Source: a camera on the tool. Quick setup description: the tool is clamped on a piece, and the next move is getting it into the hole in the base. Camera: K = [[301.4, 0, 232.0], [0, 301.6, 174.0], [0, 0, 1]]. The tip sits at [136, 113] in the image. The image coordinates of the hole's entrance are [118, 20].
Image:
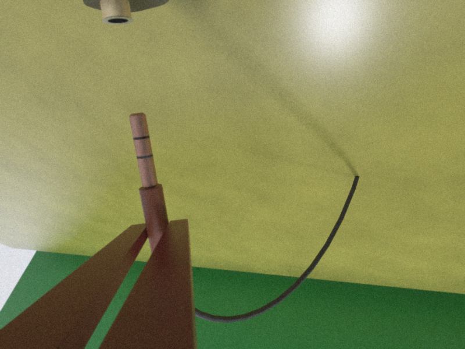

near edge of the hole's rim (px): [117, 18]
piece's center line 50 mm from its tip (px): [158, 231]
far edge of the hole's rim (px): [118, 23]
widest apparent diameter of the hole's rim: 21 px
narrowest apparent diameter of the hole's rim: 5 px
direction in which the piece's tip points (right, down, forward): [-0.11, -0.96, -0.24]
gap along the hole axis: 32.7 mm
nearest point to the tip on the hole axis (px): [134, 113]
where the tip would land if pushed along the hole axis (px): [120, 21]
